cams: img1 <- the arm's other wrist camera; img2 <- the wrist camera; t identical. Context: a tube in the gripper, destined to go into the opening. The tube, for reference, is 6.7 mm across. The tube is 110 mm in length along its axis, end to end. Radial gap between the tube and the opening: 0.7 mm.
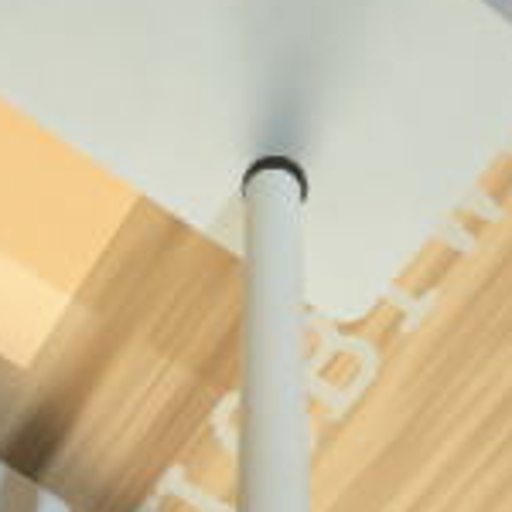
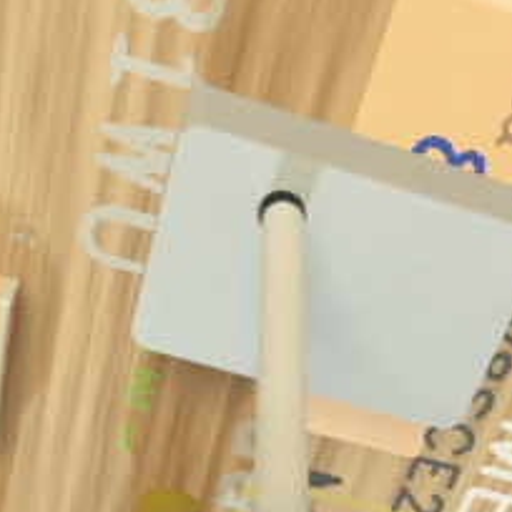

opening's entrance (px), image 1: (274, 188)
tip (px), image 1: (273, 195)
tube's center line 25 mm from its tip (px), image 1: (273, 293)
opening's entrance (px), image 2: (281, 214)
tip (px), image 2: (283, 221)
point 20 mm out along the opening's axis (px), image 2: (281, 270)
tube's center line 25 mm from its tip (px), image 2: (282, 295)
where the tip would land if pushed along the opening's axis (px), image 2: (283, 215)
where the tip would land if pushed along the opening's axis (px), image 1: (273, 186)
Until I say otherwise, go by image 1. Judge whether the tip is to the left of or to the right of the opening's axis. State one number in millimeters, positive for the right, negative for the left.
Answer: -0.2
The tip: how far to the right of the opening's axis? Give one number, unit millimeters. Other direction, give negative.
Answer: -0.2
